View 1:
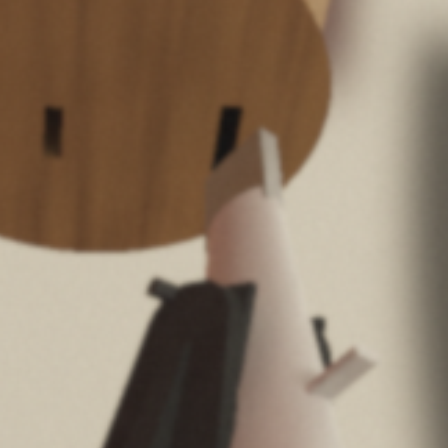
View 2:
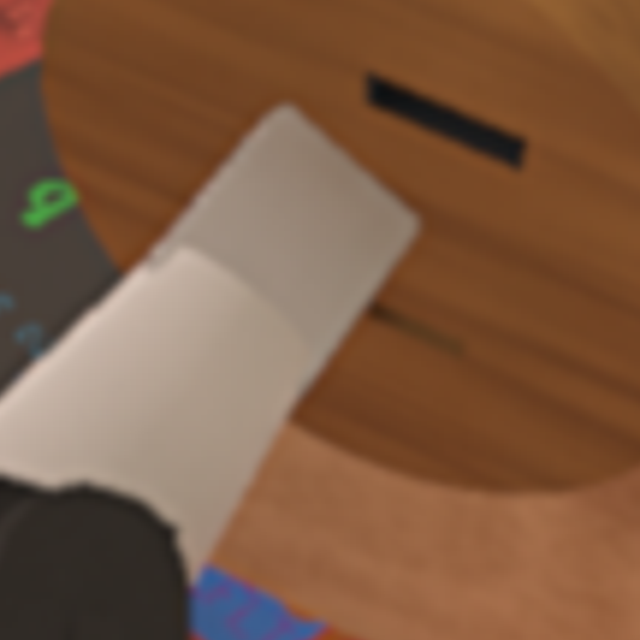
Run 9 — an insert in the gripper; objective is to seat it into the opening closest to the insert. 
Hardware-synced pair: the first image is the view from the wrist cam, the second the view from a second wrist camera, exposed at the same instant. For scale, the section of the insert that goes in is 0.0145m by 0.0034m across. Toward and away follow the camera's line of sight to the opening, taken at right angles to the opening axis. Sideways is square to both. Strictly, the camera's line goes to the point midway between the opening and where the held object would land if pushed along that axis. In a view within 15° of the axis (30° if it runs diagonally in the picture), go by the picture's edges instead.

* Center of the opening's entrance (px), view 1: (226, 139)
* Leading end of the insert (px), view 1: (240, 157)
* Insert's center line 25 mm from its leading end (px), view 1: (246, 259)
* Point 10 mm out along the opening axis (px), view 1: (235, 174)
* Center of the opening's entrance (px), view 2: (444, 121)
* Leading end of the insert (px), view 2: (346, 170)
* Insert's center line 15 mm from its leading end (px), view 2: (241, 305)
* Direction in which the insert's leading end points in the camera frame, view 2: [0.42, -0.70, 0.58]
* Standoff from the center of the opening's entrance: 9.9 mm
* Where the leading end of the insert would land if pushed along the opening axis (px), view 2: (404, 101)
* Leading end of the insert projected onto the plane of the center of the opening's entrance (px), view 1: (231, 123)
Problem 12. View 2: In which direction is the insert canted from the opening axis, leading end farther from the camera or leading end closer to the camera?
Closer
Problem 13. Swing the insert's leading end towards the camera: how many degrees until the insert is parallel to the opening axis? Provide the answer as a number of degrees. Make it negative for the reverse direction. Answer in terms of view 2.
-7
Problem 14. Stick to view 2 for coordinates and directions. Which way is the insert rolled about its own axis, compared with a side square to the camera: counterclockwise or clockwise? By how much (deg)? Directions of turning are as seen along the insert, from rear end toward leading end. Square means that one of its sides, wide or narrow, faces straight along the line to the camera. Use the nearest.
7° clockwise
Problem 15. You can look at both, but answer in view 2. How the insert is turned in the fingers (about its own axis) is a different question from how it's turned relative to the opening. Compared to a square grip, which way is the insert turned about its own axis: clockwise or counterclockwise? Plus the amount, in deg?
10° counterclockwise
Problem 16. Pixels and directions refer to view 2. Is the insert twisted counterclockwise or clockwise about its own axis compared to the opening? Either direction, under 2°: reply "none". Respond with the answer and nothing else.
Clockwise
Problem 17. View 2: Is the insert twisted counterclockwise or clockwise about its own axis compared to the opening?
Clockwise
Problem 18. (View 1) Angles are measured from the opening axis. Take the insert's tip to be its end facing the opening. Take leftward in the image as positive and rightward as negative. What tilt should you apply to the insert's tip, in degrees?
6°
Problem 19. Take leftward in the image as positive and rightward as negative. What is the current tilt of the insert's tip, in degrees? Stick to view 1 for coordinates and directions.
-6°
